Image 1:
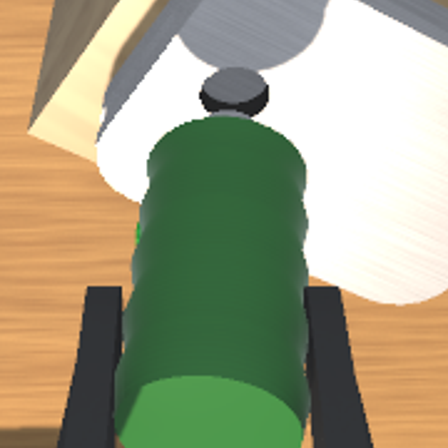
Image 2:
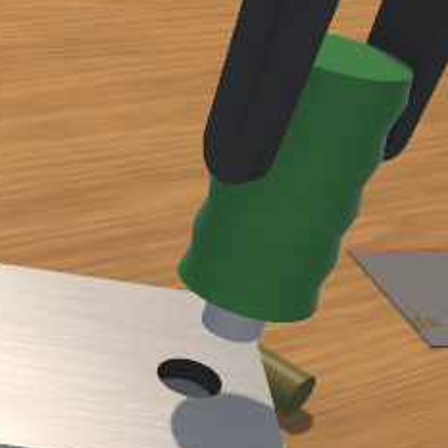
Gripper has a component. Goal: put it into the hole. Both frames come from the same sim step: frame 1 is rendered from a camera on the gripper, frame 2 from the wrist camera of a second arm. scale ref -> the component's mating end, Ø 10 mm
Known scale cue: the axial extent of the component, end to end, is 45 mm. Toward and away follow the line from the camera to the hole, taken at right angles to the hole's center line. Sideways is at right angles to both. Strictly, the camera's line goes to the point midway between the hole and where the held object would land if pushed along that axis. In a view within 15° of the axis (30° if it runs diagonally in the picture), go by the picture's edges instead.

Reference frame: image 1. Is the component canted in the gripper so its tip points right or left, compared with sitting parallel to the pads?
Right
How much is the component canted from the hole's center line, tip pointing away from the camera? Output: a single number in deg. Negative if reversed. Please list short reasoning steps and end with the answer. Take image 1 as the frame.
Tip at [229, 133]
30 mm back along its center line: [216, 315]
If it were straight, that would be at [235, 308]
The difference has a component of 6.6 px farther from the camera
At about 5.42 px/mm, that's 6.6 / 5.42 = 1.2 mm
Its tail end leans asin(1.2 / 30) = 2° that way, so its tip points closer to the camera
Answer: -2
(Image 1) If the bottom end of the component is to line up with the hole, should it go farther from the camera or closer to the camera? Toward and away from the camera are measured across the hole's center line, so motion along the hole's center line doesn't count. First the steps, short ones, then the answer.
Image 1: tip at [229, 133], hole at [234, 94]
Image 2: tip at [230, 327], hole at [189, 377]
Let g be the gap along the axis, d the offset away from image 1's camera, and s the offset to the right in image 1
s ≈ -1.0 mm
In image 1 it looks 5.6 mm out along the axis: 0.66 g + 0.75 d = 5.6
In image 2 it looks 3.4 mm across the axis (right is positive): -0.78 d - 0.63 s = 3.4
Solving: g = 12.5 mm, d = -3.6 mm
Answer: Farther
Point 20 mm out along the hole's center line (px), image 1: [239, 189]
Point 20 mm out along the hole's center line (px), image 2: [225, 278]
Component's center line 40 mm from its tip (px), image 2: [325, 85]
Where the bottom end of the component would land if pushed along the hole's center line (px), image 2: [207, 388]
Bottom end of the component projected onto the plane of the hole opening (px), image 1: [227, 77]
